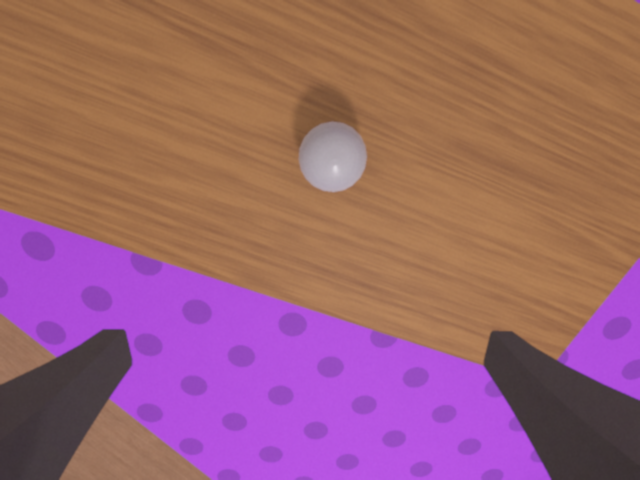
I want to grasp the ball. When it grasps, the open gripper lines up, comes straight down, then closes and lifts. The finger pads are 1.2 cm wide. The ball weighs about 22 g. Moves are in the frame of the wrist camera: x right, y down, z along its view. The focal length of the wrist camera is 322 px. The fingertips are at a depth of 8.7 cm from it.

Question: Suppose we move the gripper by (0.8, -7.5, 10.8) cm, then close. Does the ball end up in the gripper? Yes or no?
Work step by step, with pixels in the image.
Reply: Open fingertips: (248, 162) and (408, 165)
Their height above the table: 2.5 cm
Way in: clear.
The fingers overlap it by 1.6 cm from their tips.
Width at the pads: 3.9 cm
Once gripped, the pads press on it about 10° from head-on.
Weight: about 22 g
Center of mass: (332, 157), 0.3 cm horizontally from the middle of where it's gripped
The pads can hold that.
Answer: Yes

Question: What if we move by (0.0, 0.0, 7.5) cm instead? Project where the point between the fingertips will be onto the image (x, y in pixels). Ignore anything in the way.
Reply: (314, 297)

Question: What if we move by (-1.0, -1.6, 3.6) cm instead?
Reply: (286, 274)

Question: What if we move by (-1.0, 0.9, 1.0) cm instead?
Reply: (277, 366)

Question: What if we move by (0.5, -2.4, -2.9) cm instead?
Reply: (332, 266)

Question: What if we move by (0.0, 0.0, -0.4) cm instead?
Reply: (309, 351)

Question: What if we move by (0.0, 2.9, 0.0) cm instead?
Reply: (310, 453)

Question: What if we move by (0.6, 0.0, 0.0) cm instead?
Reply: (332, 346)
